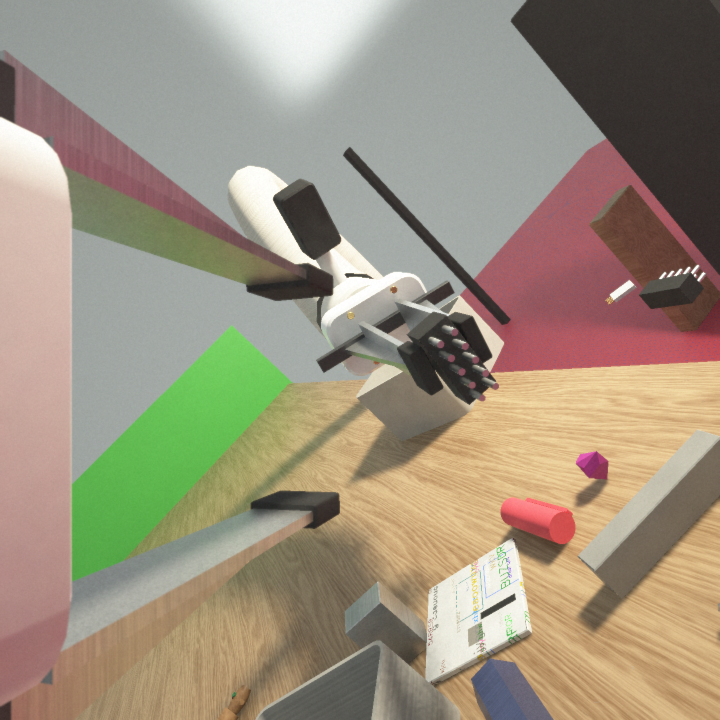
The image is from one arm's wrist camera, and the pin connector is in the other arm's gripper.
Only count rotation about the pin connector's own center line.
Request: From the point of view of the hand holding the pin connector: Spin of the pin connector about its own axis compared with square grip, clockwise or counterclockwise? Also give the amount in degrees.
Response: Clockwise, 10°
